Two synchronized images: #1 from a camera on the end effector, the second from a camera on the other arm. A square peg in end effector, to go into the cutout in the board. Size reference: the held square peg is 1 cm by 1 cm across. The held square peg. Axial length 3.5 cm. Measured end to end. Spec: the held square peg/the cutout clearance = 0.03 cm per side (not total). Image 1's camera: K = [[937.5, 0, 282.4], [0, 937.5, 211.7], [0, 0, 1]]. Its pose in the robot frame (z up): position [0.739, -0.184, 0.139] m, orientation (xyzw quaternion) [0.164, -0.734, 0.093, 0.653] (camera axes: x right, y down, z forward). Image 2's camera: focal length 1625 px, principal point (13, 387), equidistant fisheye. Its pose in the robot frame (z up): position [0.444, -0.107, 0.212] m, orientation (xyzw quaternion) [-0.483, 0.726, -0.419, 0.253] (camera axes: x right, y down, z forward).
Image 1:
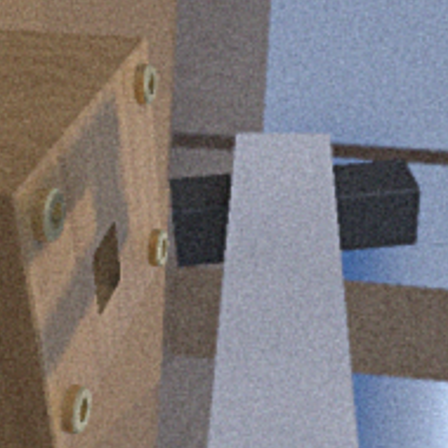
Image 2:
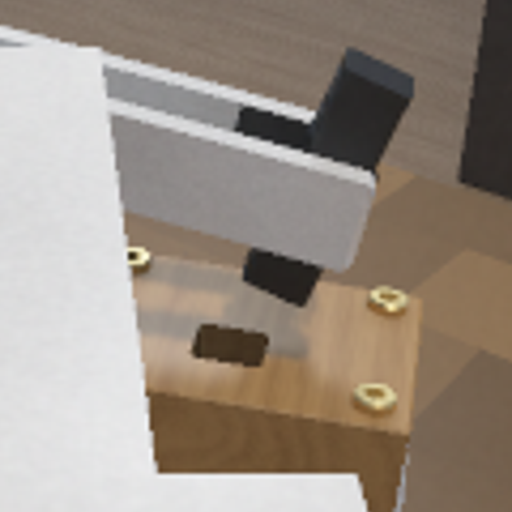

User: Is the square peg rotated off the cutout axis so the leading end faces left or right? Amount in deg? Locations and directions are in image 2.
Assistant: 18 deg left
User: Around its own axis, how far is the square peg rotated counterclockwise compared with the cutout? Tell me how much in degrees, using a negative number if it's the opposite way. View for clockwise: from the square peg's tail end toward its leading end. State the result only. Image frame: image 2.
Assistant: 2
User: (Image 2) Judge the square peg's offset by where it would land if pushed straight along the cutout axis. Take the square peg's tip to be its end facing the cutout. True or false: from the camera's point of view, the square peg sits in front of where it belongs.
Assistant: False
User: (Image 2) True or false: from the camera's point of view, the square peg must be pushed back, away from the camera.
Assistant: False
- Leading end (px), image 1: (173, 222)
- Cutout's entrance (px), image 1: (107, 268)
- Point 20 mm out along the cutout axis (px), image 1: (244, 280)
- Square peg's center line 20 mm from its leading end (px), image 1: (309, 210)
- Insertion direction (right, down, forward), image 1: [-0.99, -0.08, 0.13]
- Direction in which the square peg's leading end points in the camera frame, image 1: [-0.99, 0.09, -0.13]
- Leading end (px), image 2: (275, 279)
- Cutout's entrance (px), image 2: (230, 345)
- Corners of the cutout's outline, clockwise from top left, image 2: (200, 322), (270, 334), (261, 369), (188, 356)
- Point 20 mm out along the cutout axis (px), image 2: (244, 219)
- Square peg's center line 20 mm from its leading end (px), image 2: (333, 164)
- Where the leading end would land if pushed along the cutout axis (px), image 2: (268, 332)
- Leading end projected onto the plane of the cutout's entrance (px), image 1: (114, 217)
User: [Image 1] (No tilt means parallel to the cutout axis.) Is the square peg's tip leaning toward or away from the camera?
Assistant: It's leaning toward the camera.
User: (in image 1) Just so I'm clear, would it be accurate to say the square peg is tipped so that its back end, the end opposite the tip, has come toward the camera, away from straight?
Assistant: No
